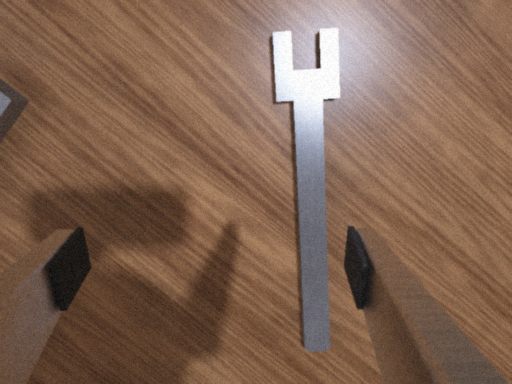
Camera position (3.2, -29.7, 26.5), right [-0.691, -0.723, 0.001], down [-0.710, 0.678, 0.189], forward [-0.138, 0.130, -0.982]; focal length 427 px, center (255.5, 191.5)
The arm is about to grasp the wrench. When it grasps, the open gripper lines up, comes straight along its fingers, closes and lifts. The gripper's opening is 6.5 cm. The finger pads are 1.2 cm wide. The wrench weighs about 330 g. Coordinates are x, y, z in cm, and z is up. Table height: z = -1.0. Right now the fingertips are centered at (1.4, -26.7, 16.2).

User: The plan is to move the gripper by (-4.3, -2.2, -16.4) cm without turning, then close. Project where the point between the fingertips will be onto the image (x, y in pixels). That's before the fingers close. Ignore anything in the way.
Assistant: (312, 189)

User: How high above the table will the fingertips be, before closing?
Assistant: 0.7 cm

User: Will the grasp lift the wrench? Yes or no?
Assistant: Yes

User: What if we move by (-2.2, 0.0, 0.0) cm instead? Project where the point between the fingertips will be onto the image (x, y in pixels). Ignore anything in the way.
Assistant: (276, 306)

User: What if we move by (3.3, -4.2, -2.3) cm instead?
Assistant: (248, 39)

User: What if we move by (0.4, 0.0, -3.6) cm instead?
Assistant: (217, 204)

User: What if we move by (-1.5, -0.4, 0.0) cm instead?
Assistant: (269, 275)

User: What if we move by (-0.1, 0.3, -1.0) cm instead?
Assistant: (214, 244)

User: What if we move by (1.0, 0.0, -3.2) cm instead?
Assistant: (204, 194)

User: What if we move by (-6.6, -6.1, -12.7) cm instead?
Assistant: (401, 182)

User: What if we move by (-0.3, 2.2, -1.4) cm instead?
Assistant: (174, 287)
